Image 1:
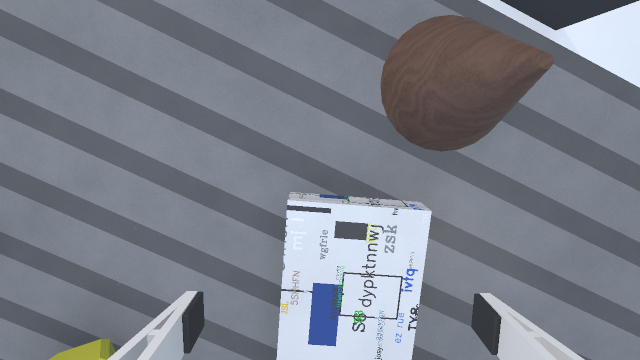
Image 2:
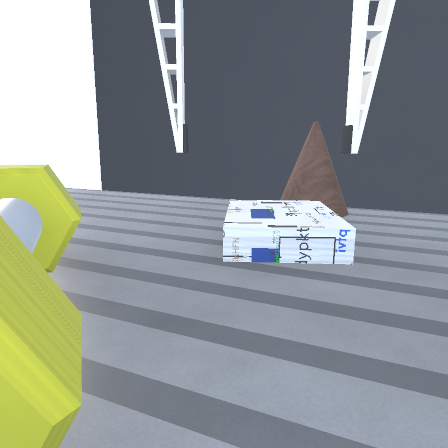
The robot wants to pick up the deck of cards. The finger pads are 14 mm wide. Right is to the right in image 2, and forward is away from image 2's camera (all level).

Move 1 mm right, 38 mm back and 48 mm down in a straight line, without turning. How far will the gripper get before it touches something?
All the way
